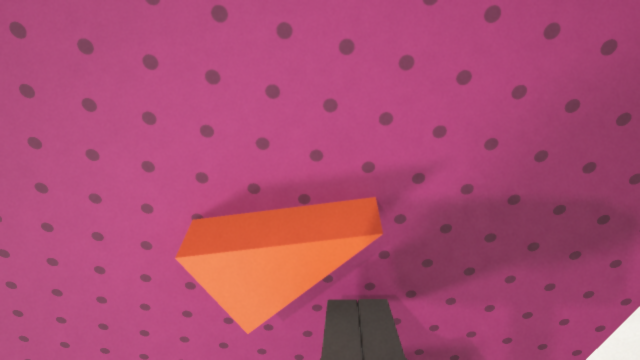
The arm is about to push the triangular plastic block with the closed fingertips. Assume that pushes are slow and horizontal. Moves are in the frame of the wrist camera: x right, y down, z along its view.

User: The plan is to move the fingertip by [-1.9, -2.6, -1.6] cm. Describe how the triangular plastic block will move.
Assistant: It slides, and turns counterclockwise by about 40° (seen from above).

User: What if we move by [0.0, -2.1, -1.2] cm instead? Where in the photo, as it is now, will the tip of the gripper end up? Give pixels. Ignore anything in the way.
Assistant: [360, 260]
